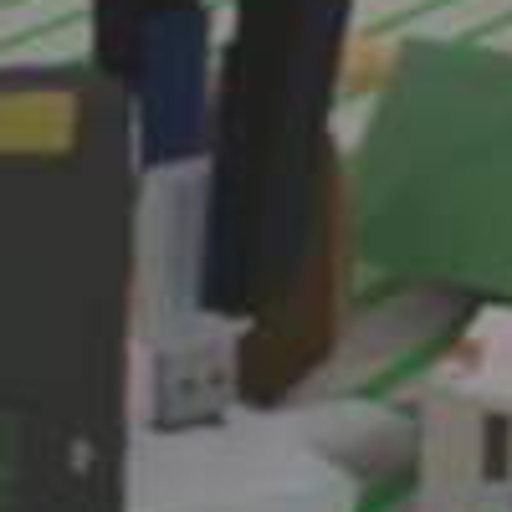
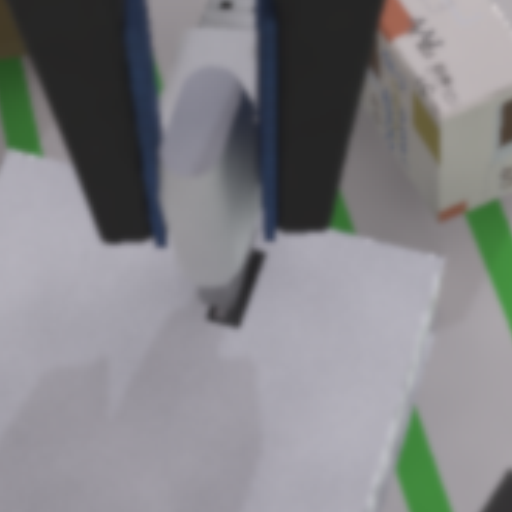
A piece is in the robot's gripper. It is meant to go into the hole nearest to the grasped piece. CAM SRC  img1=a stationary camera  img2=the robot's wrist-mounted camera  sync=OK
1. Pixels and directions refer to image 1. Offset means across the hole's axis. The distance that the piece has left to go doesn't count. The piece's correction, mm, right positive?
-0.7 mm

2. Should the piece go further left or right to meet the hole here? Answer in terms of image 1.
left

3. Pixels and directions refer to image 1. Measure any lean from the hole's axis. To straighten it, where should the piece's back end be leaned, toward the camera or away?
It should be leaned away from the camera.

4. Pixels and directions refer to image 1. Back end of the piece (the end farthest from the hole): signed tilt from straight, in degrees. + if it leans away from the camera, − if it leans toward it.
-2°

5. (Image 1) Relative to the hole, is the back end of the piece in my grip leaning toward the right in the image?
No

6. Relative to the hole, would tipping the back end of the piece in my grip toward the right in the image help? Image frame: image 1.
Yes

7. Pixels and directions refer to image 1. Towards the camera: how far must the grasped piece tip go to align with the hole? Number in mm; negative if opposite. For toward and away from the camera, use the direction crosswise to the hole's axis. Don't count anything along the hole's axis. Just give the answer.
+2.5

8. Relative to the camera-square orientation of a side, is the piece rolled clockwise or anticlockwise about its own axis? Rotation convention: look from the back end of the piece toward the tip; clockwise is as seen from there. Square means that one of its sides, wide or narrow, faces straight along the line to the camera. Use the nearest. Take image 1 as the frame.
Anticlockwise

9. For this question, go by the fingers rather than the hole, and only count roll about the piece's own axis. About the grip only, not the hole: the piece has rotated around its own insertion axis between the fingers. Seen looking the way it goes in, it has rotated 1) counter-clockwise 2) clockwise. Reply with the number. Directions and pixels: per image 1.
2

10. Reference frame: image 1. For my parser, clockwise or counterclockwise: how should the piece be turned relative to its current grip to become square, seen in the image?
counterclockwise
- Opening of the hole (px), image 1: [187, 423]
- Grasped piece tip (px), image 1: [193, 412]
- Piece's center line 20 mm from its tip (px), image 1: [191, 283]
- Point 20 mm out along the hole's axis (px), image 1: [199, 293]
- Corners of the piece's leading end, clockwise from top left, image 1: [150, 416], [218, 398], [236, 408], [167, 427]
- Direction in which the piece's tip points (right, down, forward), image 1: [0.03, 0.97, 0.24]
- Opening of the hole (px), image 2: [236, 285]
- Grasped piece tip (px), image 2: [229, 267]
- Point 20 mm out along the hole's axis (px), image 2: [232, 203]
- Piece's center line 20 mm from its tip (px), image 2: [215, 196]
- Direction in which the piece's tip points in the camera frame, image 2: [0.15, 0.36, 0.92]
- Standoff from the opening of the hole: 0.8 mm
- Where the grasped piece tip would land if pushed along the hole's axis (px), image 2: [229, 270]
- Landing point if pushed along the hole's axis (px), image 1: [192, 417]
